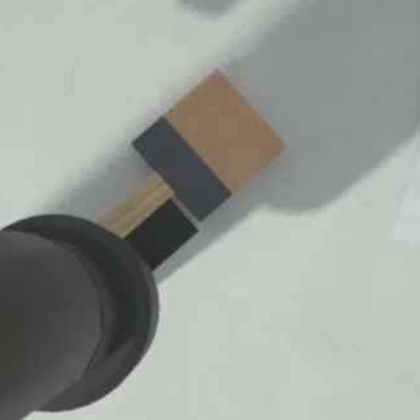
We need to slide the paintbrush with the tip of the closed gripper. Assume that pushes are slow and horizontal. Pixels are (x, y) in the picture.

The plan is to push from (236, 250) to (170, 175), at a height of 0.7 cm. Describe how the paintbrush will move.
It slides along with almost no turn.
